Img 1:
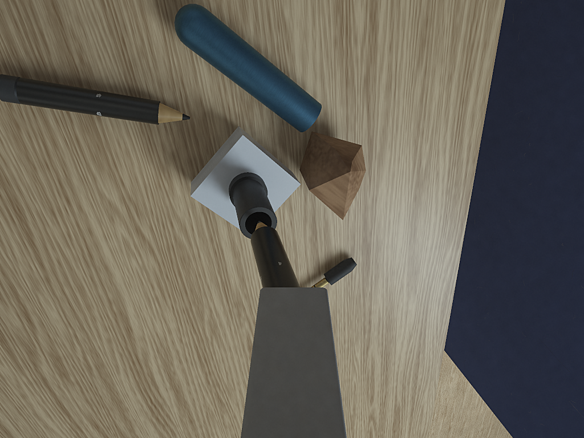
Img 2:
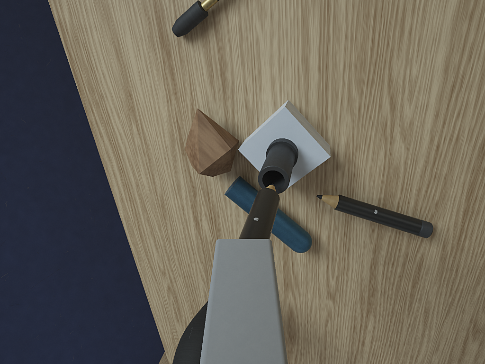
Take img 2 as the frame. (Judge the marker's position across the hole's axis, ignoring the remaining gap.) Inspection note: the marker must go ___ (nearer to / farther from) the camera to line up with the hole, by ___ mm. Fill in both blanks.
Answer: Nearer to, 2.0 mm
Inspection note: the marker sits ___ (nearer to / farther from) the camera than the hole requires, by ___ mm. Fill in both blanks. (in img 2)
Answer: Farther from, 2.0 mm
